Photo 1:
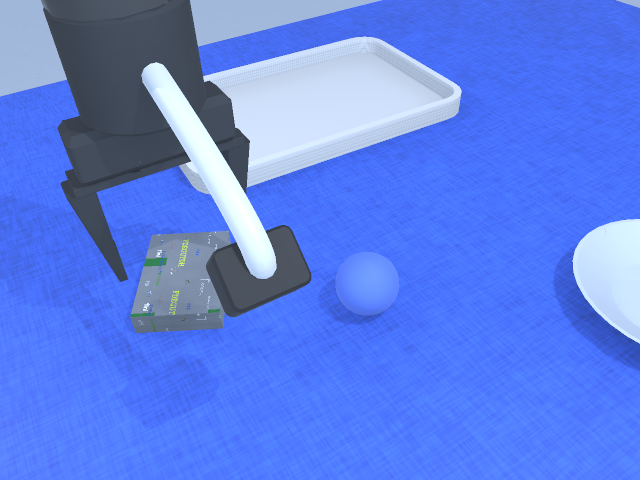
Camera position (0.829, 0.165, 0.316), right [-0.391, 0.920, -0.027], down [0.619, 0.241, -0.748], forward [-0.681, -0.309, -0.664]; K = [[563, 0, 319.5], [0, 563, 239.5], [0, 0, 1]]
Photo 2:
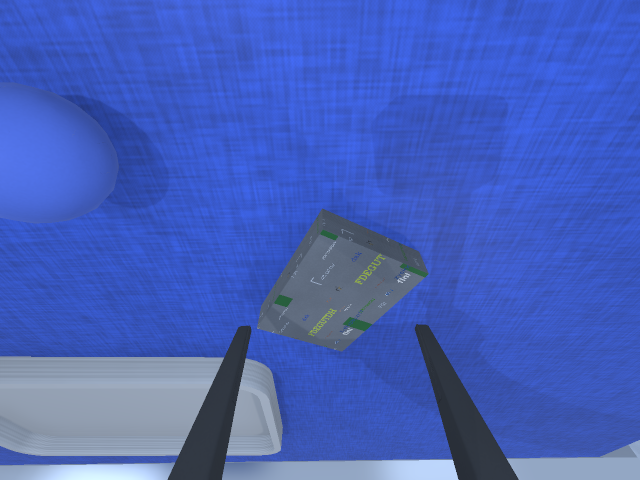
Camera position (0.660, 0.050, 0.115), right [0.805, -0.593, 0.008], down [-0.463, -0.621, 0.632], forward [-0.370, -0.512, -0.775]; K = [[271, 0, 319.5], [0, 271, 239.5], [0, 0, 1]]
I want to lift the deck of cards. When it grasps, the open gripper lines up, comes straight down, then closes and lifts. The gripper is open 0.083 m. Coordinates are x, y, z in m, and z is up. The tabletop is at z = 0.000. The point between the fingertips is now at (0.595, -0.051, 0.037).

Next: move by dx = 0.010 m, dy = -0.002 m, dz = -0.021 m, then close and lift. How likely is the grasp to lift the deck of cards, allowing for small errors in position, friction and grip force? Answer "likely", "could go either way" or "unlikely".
could go either way

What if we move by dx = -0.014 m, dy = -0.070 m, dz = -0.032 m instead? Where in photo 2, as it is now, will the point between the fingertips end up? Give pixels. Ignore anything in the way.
(369, 338)

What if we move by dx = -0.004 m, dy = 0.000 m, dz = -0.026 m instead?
(325, 290)
